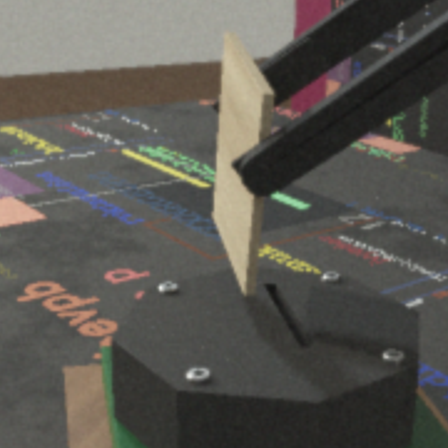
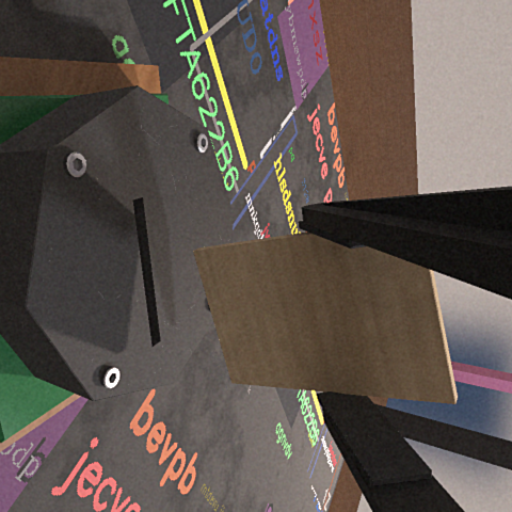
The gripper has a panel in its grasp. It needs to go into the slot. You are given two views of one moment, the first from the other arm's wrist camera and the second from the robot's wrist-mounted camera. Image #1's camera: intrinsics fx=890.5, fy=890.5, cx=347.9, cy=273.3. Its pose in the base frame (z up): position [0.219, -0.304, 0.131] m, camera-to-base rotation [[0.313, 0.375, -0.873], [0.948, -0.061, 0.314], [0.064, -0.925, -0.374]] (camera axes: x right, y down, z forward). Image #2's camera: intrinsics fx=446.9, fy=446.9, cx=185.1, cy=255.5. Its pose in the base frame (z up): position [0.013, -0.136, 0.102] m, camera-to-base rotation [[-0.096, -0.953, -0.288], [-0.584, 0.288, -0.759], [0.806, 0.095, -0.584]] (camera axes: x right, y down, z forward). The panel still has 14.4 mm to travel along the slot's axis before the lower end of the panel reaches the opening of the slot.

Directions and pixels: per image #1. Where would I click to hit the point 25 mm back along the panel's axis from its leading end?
[238, 186]
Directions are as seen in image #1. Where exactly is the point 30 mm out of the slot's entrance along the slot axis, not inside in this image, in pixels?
[291, 224]
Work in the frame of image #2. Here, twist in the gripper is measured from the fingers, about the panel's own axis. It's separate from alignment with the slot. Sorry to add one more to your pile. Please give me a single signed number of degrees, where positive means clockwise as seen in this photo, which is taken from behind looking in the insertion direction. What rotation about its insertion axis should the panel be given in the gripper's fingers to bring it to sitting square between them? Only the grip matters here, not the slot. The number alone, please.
6
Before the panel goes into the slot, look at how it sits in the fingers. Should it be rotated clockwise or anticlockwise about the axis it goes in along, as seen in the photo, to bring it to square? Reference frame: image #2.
It should be rotated clockwise.
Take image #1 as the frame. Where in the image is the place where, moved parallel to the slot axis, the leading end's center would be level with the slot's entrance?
[232, 294]
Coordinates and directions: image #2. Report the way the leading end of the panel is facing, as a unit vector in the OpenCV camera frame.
[-0.76, 0.10, 0.64]
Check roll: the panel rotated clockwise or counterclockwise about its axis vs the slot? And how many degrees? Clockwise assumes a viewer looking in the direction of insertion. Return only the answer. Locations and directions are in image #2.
2° counterclockwise
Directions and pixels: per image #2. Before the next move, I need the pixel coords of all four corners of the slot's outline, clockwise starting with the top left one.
[132, 199], [142, 197], [160, 341], [152, 347]
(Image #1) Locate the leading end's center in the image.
[232, 253]
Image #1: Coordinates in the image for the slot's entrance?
[287, 313]
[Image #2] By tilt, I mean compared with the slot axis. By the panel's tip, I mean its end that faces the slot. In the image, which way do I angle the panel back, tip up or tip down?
Tip up
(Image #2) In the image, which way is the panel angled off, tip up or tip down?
Tip down
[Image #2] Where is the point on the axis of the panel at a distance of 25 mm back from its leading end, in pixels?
[283, 315]
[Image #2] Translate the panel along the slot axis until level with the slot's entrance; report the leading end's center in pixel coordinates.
[180, 309]
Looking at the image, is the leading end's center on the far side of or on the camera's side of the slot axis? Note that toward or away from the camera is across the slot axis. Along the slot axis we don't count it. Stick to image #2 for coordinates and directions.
Far side
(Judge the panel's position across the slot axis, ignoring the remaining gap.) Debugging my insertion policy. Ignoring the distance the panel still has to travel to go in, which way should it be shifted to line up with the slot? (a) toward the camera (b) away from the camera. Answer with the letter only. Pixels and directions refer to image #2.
a
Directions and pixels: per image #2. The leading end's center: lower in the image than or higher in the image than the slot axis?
Lower
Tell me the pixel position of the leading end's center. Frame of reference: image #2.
[215, 317]
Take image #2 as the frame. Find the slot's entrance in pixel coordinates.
[147, 274]
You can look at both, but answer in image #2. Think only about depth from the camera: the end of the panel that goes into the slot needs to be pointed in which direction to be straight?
Toward the camera
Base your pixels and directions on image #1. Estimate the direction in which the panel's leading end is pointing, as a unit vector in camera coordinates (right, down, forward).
[-0.14, 0.83, 0.55]
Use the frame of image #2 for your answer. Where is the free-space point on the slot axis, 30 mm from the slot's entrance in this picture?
[230, 288]
